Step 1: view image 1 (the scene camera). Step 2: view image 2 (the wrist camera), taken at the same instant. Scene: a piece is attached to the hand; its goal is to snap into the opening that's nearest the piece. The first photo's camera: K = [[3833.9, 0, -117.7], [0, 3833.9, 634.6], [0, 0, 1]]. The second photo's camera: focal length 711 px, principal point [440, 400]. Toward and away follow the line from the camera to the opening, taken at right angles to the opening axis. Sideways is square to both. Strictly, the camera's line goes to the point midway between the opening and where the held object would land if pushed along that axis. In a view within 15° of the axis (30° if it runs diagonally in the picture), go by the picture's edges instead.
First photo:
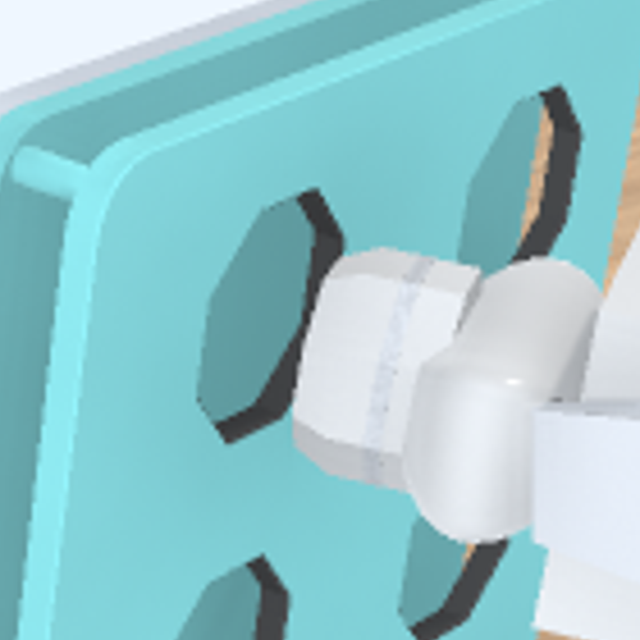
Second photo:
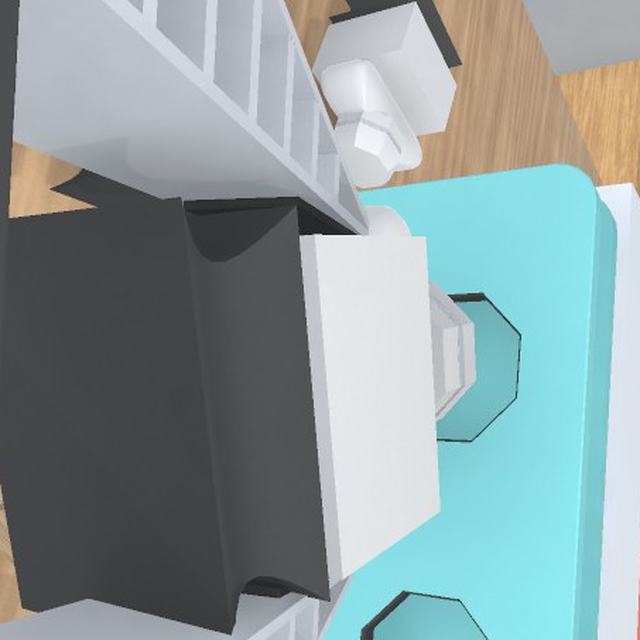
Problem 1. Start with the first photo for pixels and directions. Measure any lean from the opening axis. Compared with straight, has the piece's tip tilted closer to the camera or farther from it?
Closer to the camera.

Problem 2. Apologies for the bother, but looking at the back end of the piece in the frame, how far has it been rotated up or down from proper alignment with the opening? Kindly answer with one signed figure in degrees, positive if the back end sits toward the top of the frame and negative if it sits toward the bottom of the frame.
+7°

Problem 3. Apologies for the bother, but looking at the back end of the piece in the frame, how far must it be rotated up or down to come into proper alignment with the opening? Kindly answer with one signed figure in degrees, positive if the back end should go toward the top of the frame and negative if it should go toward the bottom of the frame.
-7°

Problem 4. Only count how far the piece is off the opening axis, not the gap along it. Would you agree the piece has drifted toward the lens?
Yes

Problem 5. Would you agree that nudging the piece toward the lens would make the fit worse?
Yes

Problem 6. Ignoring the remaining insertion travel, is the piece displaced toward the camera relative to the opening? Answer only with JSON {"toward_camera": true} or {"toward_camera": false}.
{"toward_camera": true}

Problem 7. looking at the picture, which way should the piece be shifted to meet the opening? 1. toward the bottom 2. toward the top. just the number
2
